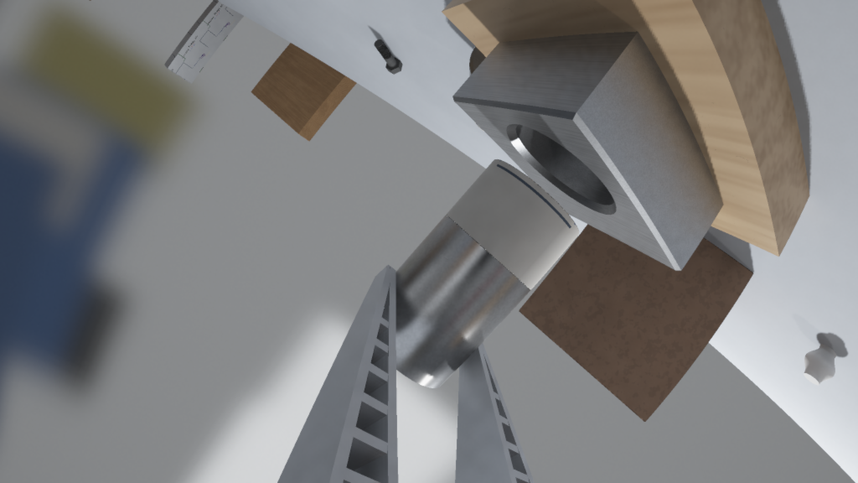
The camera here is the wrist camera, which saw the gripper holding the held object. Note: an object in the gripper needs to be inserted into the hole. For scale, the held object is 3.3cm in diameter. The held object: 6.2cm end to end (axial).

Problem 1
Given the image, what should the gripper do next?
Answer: Swing the object's back end 2° right, pivoting on its leading end. Move the object 3.4 mm toward the camera. Then push it straight in.
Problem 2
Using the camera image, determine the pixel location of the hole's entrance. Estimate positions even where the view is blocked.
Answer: [560, 170]
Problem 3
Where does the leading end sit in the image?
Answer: [536, 196]
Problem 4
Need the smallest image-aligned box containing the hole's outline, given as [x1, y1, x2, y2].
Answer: [511, 129, 610, 210]
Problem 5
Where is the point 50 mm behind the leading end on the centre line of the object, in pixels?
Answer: [424, 323]
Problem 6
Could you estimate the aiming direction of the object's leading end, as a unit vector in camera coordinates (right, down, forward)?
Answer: [0.66, -0.75, -0.08]
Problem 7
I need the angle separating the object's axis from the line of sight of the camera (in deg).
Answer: 80°
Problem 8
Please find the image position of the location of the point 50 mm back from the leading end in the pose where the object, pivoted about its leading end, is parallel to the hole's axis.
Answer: [429, 328]
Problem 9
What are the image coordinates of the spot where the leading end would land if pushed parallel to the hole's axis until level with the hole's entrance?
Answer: [556, 171]
